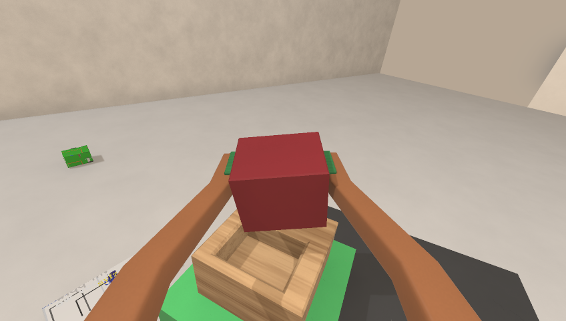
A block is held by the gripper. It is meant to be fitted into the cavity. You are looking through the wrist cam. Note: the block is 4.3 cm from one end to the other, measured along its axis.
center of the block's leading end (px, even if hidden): (284, 205)
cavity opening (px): (262, 247)
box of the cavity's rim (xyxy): [214, 216, 306, 289]
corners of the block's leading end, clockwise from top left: (251, 188), (317, 183), (325, 226), (245, 231)
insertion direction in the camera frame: [-0.08, 0.85, 0.52]
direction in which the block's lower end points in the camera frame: [0.08, 0.78, 0.62]
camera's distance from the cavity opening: 16.9 cm
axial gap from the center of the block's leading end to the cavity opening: 29.0 mm
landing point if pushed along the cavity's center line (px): (281, 235)
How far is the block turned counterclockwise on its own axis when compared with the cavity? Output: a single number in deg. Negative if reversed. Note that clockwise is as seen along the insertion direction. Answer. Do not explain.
27
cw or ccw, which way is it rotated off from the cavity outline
ccw
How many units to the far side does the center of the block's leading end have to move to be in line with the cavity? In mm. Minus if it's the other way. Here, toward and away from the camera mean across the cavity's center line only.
-10.9
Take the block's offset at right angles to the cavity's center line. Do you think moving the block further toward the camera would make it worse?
No
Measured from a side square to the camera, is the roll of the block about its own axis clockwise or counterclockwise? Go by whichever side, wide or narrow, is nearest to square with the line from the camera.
clockwise
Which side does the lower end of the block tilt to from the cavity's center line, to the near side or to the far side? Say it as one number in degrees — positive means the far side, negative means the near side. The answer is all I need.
8
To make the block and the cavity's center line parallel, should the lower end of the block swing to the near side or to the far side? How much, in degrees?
near side, 8°
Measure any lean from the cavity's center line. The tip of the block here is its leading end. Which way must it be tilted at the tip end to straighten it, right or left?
left
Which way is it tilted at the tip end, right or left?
right
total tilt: 12°
